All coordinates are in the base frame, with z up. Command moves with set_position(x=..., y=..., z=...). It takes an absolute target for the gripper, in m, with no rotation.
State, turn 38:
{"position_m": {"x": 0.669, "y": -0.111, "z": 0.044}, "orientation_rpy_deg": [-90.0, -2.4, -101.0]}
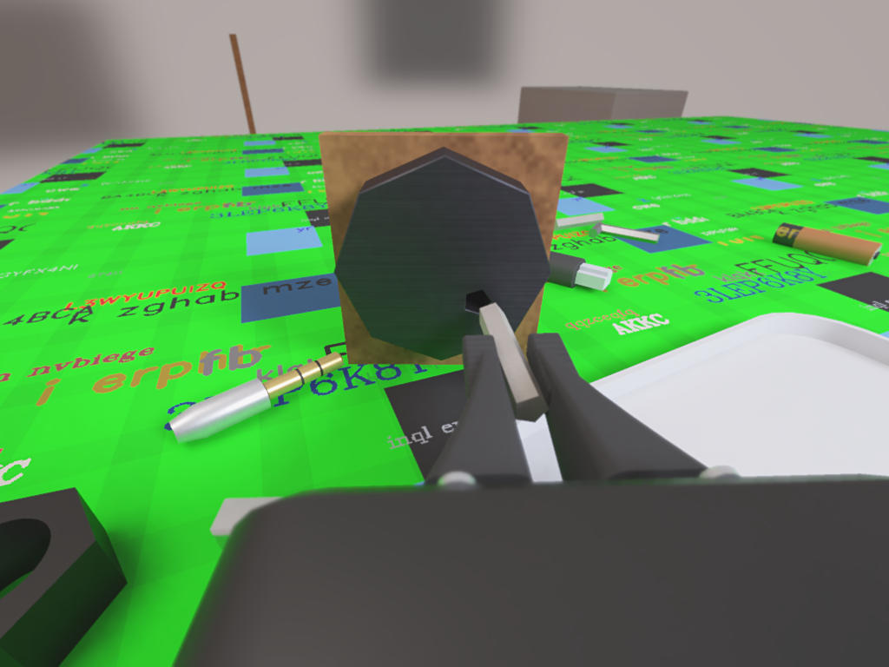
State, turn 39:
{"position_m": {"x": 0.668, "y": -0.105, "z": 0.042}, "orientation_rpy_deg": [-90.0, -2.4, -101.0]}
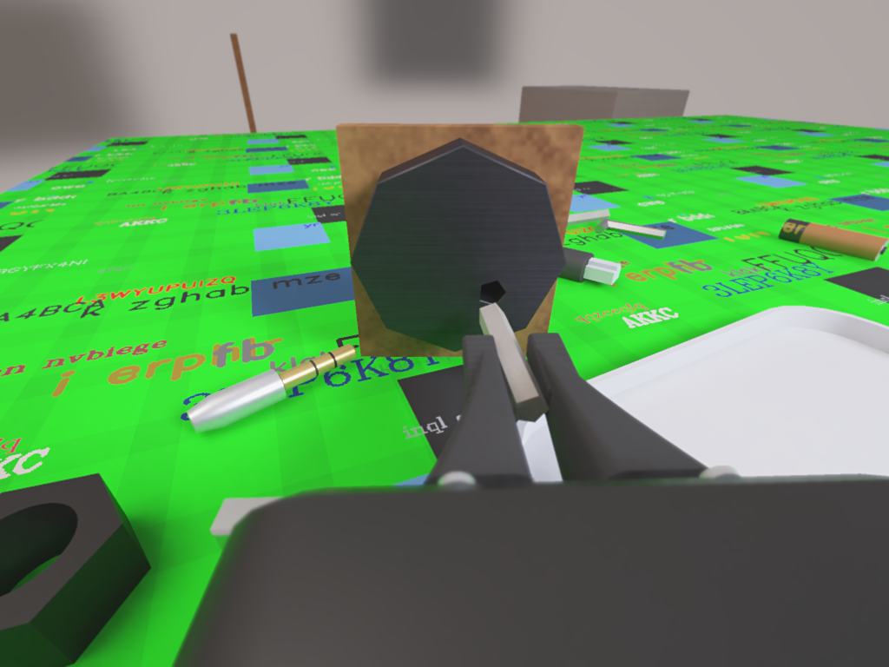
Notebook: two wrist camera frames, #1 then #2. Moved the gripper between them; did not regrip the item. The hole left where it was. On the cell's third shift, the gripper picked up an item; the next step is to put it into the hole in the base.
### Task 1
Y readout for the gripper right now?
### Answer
-0.105

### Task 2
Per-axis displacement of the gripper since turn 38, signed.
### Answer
{"x": -0.001, "y": 0.006, "z": -0.002}
